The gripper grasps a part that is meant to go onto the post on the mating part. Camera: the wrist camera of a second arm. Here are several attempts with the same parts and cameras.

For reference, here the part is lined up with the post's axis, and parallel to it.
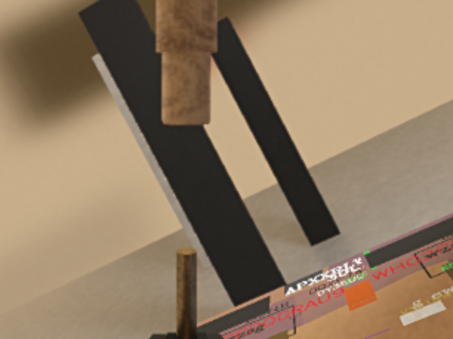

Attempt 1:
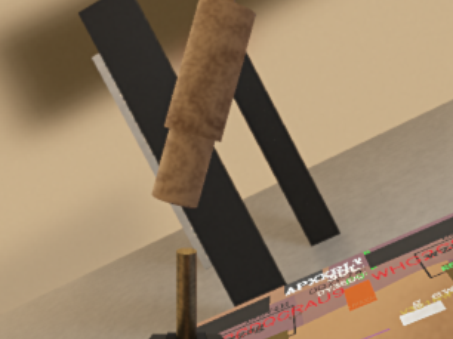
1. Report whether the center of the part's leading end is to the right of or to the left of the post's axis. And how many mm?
3.1 mm left
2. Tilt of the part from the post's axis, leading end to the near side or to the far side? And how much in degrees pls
5° to the near side
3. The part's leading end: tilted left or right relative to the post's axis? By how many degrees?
15° left
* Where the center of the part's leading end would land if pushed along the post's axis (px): (174, 250)

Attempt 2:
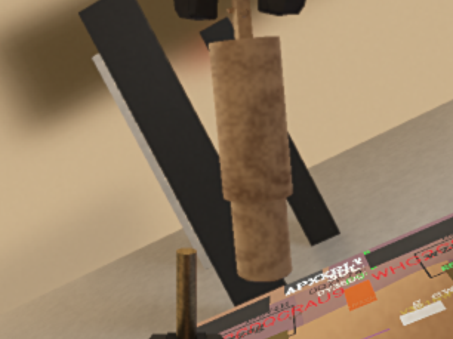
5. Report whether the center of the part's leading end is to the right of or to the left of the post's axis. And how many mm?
17.9 mm right
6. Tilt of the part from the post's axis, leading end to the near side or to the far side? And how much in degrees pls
1° to the far side
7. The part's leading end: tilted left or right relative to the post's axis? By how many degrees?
6° right
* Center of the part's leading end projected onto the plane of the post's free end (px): (264, 277)

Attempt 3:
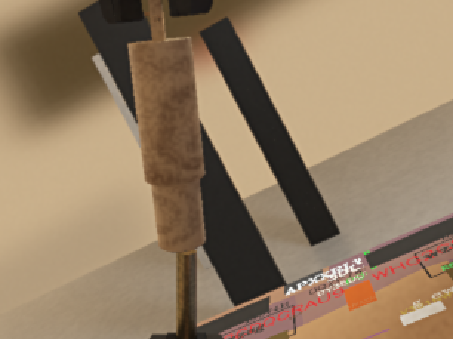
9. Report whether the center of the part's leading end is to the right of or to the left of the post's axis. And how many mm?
1.1 mm left
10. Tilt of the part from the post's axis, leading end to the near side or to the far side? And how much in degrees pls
6° to the far side
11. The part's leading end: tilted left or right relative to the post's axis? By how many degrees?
6° right
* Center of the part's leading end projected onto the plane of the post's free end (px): (182, 251)

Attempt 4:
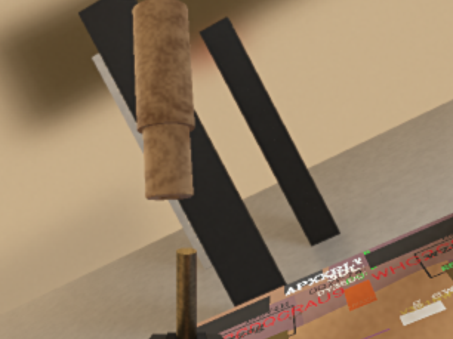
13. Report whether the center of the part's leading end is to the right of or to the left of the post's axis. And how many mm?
4.2 mm left
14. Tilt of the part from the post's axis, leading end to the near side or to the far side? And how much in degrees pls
19° to the near side
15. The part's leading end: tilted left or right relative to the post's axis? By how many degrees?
3° right
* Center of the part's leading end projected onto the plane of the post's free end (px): (169, 252)

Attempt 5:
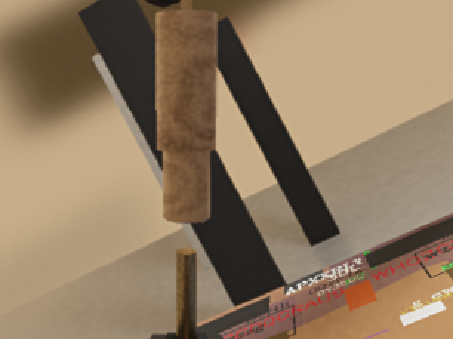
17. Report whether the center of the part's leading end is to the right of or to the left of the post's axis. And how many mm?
0.0 mm
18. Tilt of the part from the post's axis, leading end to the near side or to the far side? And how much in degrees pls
0°
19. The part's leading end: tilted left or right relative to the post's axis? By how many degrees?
0°
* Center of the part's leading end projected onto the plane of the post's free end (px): (186, 250)

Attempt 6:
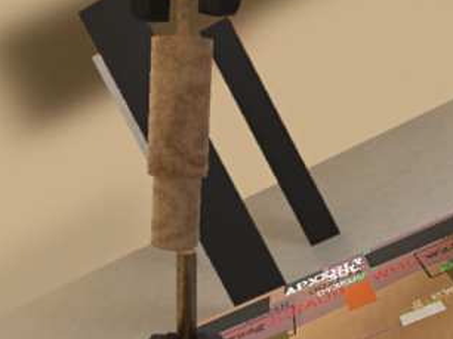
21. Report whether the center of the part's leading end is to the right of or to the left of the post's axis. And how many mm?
2.9 mm left
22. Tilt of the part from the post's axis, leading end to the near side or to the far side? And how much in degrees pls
1° to the near side
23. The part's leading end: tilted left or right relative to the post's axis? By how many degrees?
2° left
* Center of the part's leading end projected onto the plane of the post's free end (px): (174, 254)

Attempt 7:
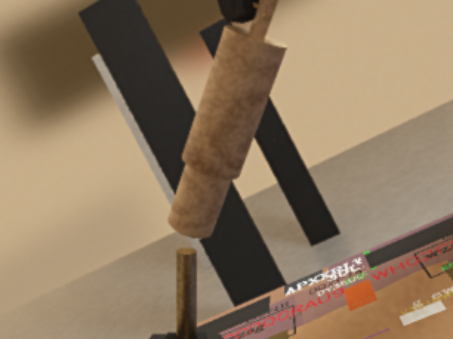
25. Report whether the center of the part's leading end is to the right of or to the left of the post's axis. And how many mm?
0.8 mm right
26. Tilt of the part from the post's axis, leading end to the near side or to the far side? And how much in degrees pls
13° to the far side
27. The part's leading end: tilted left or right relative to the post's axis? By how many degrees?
17° left
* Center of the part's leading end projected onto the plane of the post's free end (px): (189, 249)
